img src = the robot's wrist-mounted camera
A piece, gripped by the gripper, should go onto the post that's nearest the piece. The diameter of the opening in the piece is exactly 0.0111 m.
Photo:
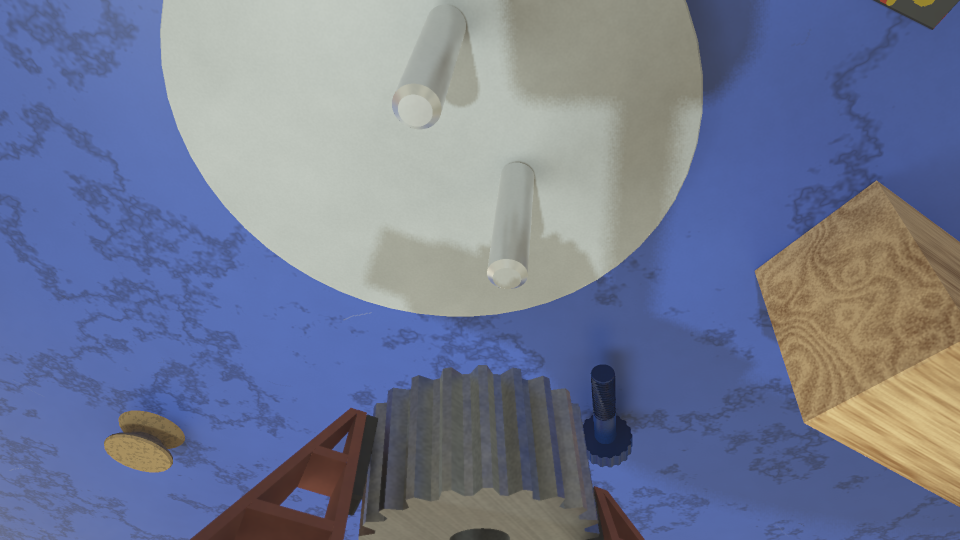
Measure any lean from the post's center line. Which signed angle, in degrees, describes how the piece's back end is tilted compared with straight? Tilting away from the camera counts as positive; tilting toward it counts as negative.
+3.6°
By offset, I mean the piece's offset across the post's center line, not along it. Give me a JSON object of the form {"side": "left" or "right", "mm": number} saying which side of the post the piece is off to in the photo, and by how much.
{"side": "left", "mm": 3.3}
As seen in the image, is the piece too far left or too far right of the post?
Too far left
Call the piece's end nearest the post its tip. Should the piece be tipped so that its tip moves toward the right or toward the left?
Its tip should move toward the right.
